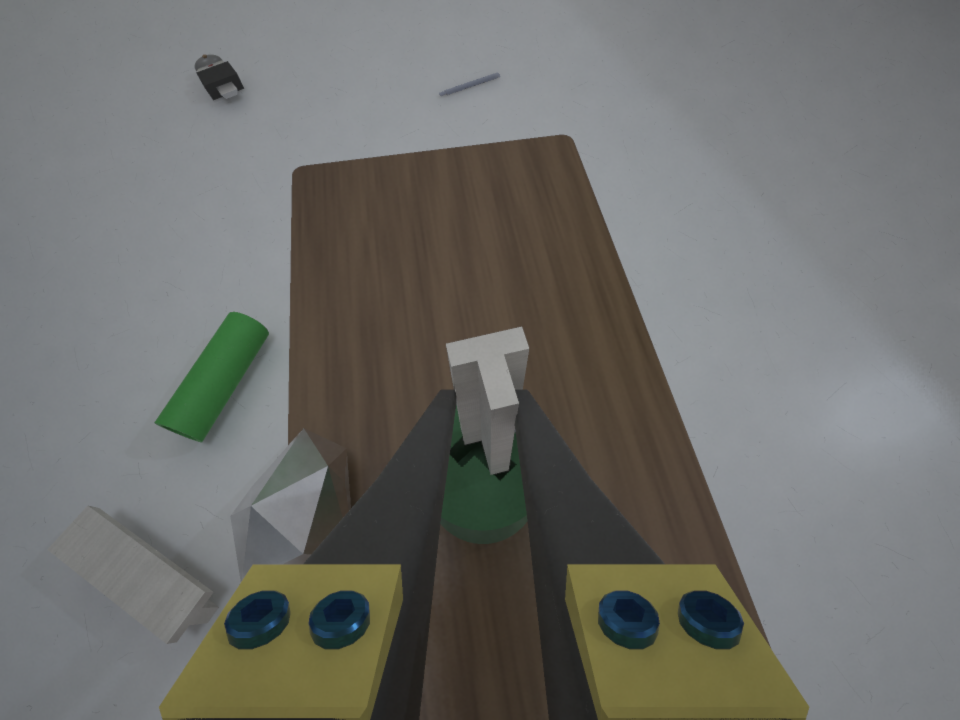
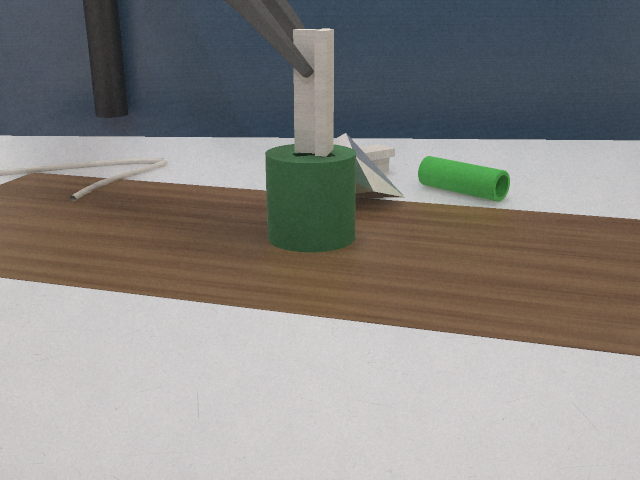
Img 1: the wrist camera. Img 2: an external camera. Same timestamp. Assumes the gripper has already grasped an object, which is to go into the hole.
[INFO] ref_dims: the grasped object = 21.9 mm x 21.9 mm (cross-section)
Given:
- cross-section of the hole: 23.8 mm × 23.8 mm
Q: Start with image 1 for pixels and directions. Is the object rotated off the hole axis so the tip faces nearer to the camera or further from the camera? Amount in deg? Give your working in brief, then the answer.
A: If it were straight, the object would be seen about 16° from end-on
It's seen about 16° from end-on
Its back end leans 16 - 16 = 0°
So: 0°

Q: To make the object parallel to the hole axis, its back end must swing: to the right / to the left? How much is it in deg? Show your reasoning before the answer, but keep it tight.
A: Tip at (492, 446)
50 mm back along its center line: (493, 402)
If it were straight, that would be at (495, 402)
The difference has a component of 1.8 px to the left
At about 3.17 px/mm, that's 1.8 / 3.17 = 0.6 mm
Its back end leans asin(0.6 / 50) = 1° that way, so its tip points to the right
So: 1° right

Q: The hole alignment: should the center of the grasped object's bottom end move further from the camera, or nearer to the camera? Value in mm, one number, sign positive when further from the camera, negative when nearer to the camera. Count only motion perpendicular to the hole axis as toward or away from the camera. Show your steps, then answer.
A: Image 1: tip at (492, 446), hole at (487, 451)
Image 2: tip at (312, 152), hole at (312, 153)
Let g be the gap along the axis, d the offset away from image 1's camera, and s the offset to the right in image 1
s ≈ 2.0 mm
In image 1 it looks 2.2 mm out along the axis: 0.27 g + 0.96 d - 0.02 s = 2.2
In image 2 it looks 1.0 mm out along the axis: 0.98 g - 0.11 d - 0.19 s = 1.0
Solving: g = 1.6 mm, d = 1.9 mm
So: -1.9

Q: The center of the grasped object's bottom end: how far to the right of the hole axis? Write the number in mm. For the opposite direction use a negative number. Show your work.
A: Tip at (492, 446), hole at (487, 451)
Gap along the axis ≈ 1.6 mm
Pushed straight in, it lands at (492, 447)
Its miss has a component of 4.9 px to the right
Scale that way ≈ 2.41 px/mm
Offset = 4.9 / 2.41 = 2.0 mm
So: 2.0

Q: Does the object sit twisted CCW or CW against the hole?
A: It sits twisted 30° CW.

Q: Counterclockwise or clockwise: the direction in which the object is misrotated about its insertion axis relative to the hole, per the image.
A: clockwise
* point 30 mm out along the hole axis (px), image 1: (488, 429)
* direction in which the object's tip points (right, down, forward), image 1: [0.01, 0.45, 0.89]
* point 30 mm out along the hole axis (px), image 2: (311, 105)
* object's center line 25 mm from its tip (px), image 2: (312, 112)
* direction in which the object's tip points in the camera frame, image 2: [0.00, 0.95, 0.32]
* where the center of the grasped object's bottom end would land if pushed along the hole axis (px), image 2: (312, 154)
